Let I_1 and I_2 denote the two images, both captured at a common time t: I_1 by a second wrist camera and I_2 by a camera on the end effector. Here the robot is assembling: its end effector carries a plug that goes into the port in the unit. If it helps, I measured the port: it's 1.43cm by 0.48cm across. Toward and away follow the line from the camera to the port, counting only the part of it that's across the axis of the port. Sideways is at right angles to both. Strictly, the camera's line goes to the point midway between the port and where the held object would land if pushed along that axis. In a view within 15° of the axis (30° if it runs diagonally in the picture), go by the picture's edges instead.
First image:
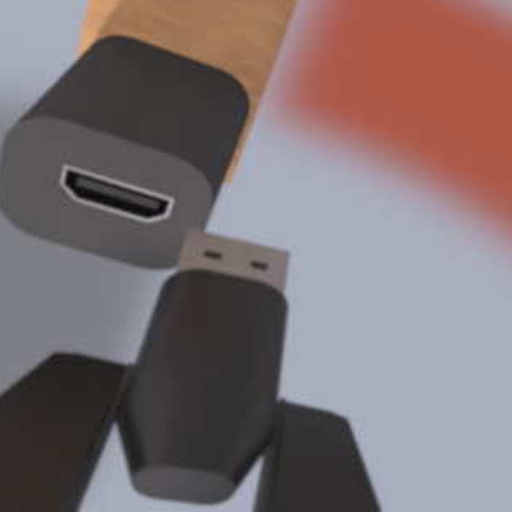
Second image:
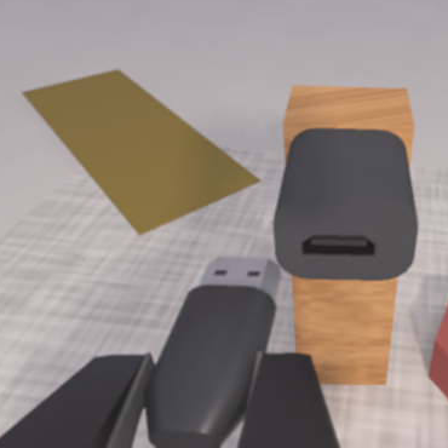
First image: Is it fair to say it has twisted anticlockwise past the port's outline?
Yes

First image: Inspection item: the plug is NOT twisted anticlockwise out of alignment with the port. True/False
False
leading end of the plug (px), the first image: [237, 250]
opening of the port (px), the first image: [116, 196]
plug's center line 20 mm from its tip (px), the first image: [209, 371]
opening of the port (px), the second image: [338, 245]
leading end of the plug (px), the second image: [244, 265]
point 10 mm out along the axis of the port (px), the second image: [337, 283]
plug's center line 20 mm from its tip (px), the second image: [213, 356]
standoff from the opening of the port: 0.0047 m
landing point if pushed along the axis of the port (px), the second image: [249, 248]
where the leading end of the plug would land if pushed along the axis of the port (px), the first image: [243, 228]

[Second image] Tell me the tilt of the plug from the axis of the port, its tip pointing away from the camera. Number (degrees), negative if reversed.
-1
